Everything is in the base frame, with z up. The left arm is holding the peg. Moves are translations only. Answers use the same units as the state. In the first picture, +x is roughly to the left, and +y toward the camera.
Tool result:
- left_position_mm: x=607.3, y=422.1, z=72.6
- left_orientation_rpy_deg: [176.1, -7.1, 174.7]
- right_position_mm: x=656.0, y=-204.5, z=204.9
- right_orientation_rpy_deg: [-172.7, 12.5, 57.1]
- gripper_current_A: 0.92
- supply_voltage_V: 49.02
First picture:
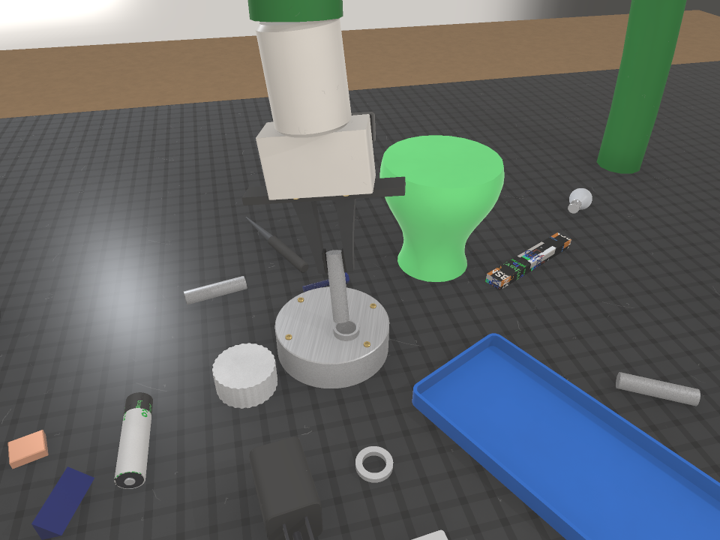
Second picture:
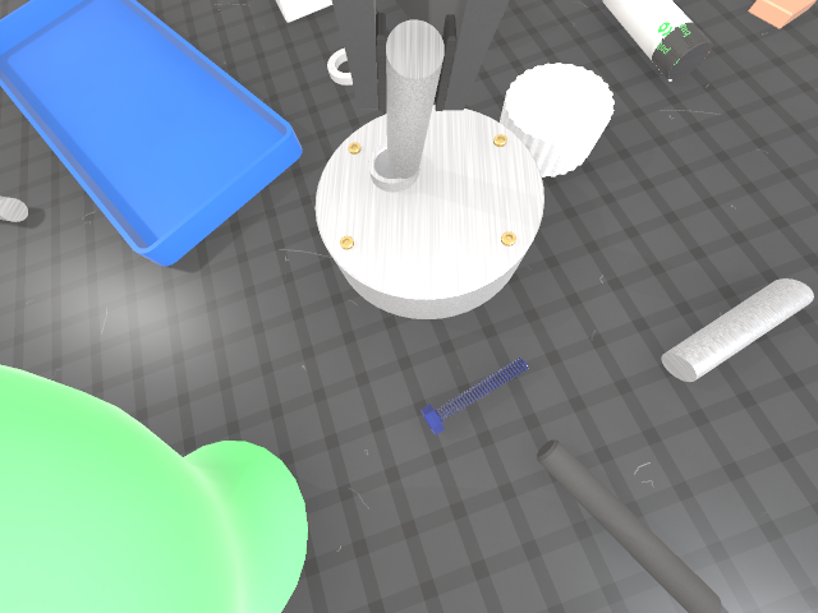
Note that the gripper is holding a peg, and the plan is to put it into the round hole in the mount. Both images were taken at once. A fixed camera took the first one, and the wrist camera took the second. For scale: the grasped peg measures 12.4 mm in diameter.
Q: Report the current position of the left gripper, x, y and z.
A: x=607.3, y=422.1, z=72.6
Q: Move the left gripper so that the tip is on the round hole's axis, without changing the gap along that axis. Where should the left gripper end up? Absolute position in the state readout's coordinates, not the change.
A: x=603.4, y=426.3, z=72.6
